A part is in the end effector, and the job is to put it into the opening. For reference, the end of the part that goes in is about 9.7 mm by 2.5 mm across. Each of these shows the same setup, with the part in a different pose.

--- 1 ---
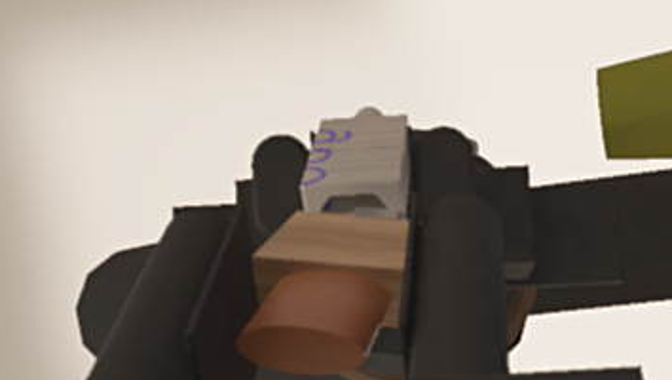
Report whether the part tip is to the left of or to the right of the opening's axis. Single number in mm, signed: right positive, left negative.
4.0

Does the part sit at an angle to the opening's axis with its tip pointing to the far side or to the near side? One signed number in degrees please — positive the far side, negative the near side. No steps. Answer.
8

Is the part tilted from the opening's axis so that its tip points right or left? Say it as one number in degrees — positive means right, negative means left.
9

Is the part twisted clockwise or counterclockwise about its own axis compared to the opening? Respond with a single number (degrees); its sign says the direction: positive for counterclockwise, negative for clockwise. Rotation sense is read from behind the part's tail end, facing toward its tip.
-6

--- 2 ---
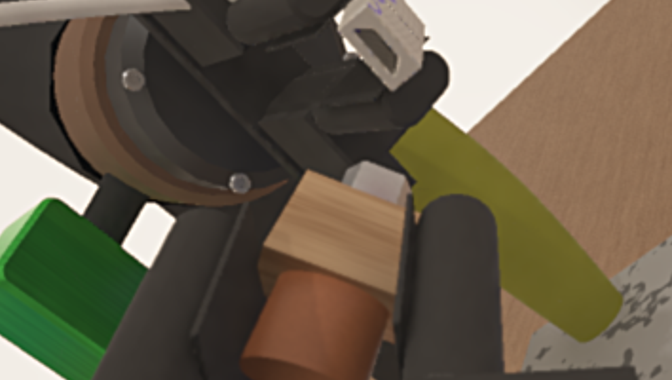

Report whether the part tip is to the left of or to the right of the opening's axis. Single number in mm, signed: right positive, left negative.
4.1

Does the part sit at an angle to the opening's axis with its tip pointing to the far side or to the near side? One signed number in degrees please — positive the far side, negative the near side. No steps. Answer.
-9

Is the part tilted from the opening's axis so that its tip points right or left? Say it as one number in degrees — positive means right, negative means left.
7

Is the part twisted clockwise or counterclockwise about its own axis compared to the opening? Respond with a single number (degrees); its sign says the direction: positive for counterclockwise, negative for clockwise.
30
